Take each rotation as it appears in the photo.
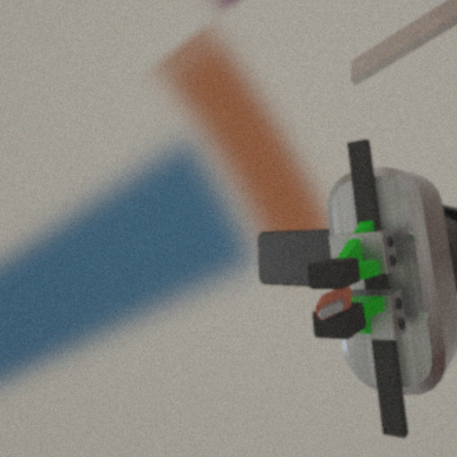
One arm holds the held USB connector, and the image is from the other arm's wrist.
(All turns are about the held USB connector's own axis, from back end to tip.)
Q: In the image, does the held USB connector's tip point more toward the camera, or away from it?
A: Toward
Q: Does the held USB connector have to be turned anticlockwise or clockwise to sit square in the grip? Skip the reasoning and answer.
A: Clockwise
